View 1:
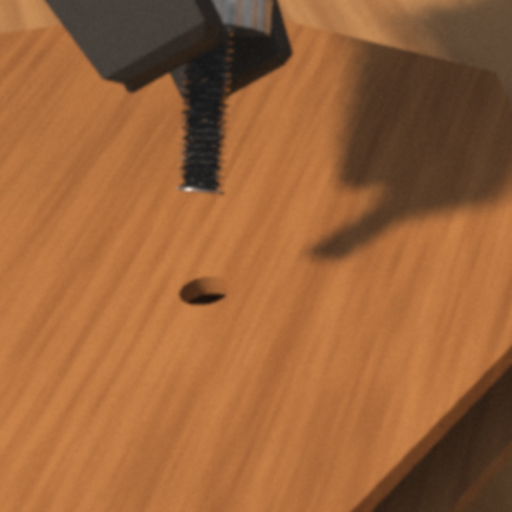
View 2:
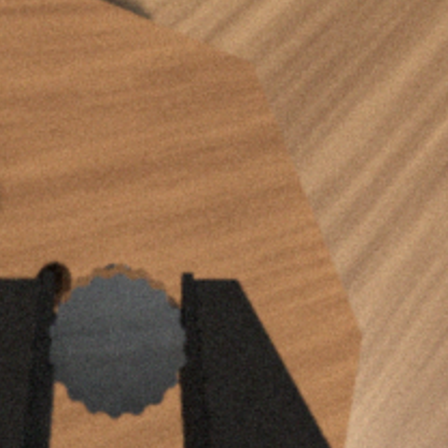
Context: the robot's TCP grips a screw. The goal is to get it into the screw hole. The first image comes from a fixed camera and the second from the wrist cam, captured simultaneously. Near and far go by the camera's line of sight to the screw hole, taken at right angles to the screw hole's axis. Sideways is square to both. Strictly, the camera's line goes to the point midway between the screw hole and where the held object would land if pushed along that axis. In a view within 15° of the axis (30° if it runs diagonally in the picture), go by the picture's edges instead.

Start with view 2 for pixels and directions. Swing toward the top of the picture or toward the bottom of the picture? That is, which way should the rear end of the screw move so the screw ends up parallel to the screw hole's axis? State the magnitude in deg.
up, 14 degrees
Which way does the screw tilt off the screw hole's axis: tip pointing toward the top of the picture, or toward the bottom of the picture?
up
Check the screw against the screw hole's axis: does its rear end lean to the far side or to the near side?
near side
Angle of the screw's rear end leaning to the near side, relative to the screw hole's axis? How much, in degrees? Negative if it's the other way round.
+32
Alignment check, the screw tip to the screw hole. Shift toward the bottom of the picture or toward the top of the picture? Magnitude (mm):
down, 3 mm
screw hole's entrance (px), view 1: x=204, y=290
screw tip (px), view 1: x=200, y=192
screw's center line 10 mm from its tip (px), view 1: x=204, y=110
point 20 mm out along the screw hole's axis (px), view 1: x=171, y=155
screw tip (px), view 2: x=117, y=285
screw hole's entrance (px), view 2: x=52, y=285
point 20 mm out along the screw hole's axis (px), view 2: x=134, y=318
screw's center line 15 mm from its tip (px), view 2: x=117, y=319
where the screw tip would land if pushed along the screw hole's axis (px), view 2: x=56, y=263
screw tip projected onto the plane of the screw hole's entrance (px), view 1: x=224, y=295
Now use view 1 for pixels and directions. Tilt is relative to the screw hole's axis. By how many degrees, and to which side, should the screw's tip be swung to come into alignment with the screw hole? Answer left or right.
16 degrees, right
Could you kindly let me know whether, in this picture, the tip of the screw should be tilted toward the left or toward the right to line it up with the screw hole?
The tip should be tilted toward the right.
